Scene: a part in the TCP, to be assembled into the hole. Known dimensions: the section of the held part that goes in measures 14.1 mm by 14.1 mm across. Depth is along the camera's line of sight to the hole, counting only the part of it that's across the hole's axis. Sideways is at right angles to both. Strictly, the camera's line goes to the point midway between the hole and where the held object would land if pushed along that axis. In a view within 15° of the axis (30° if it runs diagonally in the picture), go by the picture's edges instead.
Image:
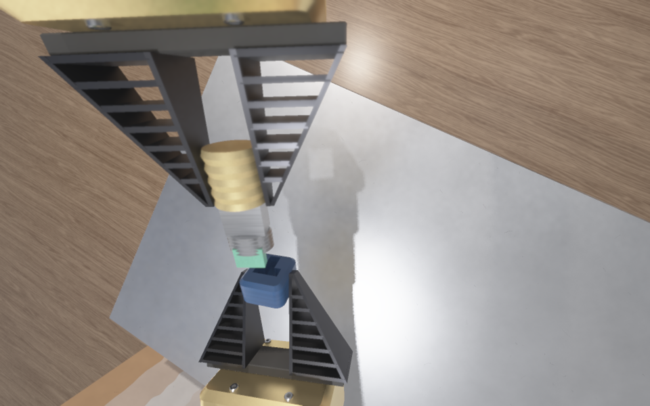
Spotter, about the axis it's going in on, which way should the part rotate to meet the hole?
Clockwise
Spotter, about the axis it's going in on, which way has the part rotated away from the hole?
Counterclockwise
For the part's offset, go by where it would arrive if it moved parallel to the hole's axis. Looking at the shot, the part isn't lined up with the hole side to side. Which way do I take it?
Right
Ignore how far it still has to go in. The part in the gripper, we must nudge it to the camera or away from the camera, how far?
Away from the camera, 16.0 mm.
